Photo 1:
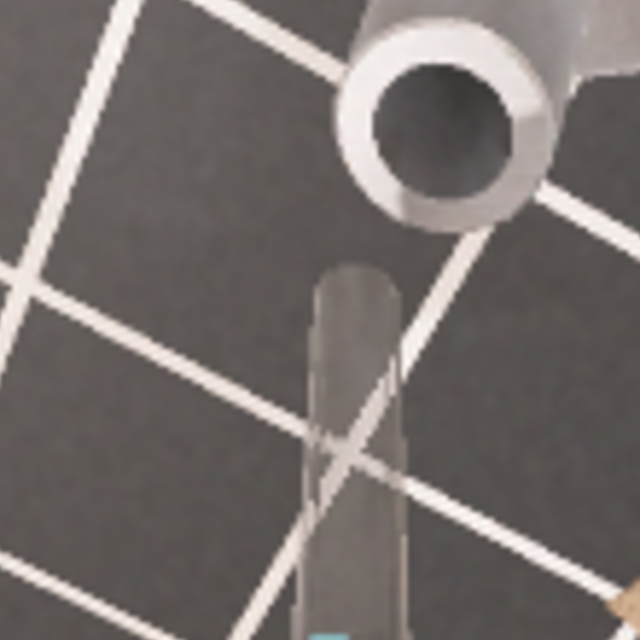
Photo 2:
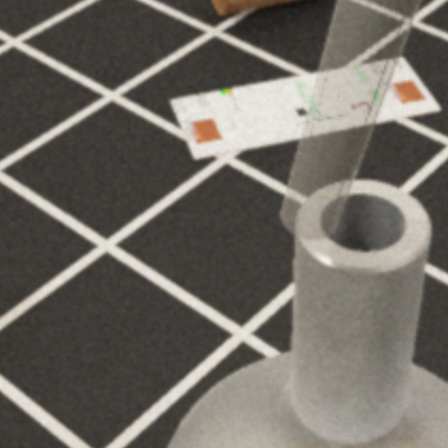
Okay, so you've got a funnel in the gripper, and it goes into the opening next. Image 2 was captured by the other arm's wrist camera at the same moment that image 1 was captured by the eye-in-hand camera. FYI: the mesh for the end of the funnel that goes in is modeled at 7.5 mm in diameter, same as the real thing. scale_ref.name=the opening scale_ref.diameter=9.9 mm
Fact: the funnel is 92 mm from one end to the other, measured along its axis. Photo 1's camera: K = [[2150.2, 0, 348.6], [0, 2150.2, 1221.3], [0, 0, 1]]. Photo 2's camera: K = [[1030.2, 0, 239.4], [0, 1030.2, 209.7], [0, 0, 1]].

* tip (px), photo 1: (356, 302)
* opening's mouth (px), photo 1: (442, 133)
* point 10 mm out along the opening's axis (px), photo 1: (414, 219)
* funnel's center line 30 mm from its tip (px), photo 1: (351, 584)
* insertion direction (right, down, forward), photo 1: [0.21, -0.83, 0.51]
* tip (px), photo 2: (308, 219)
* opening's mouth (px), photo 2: (363, 221)
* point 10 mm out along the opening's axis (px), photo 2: (369, 154)
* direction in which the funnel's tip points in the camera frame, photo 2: [-0.18, 0.71, 0.68]
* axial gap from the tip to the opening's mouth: 7.1 mm
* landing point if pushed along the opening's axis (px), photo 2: (306, 267)
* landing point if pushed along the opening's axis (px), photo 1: (376, 242)
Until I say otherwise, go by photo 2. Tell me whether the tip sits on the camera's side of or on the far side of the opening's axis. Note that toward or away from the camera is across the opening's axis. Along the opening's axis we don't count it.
camera's side
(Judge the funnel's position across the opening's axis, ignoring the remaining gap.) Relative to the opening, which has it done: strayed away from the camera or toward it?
toward
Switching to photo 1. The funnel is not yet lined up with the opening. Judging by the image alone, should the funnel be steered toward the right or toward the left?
Toward the right
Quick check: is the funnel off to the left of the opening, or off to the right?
It's off to the left.
